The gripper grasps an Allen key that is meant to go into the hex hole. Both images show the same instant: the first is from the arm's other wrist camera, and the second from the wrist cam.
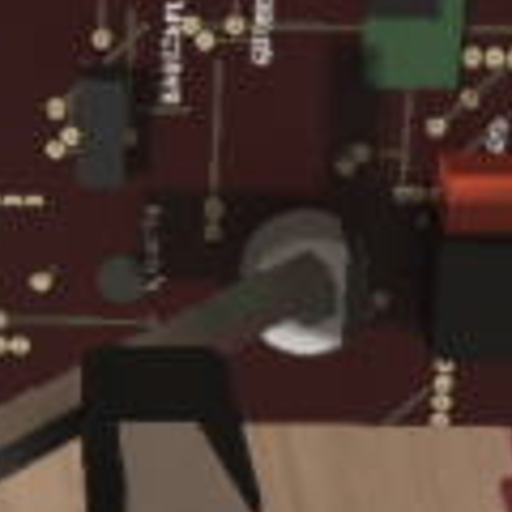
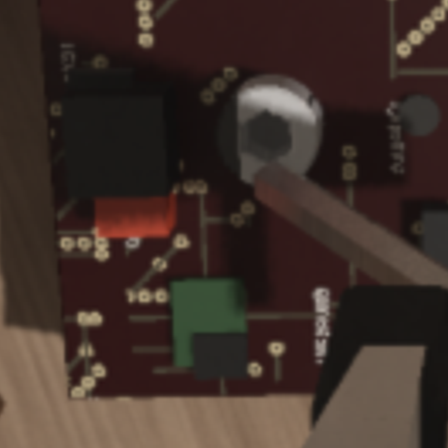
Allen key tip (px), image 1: [308, 276]
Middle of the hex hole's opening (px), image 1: [310, 298]
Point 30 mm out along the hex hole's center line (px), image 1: [345, 464]
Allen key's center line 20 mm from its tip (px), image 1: [193, 339]
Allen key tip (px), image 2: [271, 181]
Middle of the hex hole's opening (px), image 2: [266, 137]
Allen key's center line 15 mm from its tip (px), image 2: [339, 226]
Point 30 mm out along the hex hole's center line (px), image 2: [234, 209]
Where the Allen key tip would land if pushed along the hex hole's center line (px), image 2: [274, 172]
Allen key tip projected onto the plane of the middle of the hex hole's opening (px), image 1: [304, 258]
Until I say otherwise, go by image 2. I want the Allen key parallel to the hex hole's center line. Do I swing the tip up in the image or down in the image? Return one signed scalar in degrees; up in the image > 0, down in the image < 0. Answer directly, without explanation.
-6
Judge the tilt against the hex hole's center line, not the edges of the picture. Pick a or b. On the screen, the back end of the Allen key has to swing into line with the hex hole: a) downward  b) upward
b
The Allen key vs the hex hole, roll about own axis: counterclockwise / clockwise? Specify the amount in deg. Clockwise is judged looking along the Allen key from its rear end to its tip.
0°
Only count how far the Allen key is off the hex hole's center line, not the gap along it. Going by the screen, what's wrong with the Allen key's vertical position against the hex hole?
It's low
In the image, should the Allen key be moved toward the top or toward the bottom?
Top
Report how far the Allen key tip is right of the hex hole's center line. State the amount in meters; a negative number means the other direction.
+0.001
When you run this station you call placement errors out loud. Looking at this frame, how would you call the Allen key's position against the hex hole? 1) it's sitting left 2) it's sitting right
2
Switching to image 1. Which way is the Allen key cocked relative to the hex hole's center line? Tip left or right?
Right
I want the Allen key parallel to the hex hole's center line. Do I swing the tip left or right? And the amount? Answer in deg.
29° left
